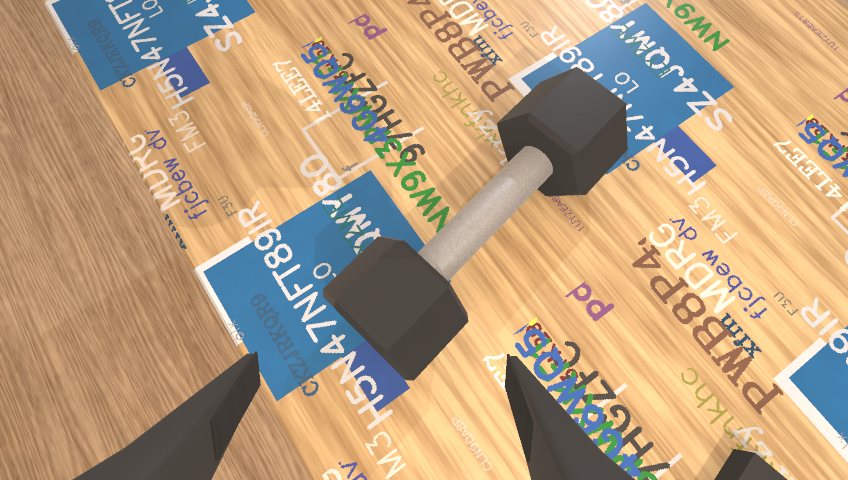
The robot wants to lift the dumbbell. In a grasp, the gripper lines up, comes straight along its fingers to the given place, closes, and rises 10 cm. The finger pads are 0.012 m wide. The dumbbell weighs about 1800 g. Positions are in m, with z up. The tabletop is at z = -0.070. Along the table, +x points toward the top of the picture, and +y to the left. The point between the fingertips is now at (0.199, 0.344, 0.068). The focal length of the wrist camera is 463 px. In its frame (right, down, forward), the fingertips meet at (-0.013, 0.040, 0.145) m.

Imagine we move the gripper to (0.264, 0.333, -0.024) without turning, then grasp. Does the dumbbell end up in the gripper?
No

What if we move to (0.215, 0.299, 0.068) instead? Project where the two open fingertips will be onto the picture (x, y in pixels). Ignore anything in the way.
(403, 319) and (640, 322)

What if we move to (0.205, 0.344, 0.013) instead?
(302, 359) and (481, 361)

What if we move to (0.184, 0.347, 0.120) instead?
(149, 437) and (545, 440)

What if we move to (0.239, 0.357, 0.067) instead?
(233, 248) and (461, 251)

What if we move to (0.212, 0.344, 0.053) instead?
(276, 332) and (496, 334)

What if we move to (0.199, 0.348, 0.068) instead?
(246, 368) and (493, 370)
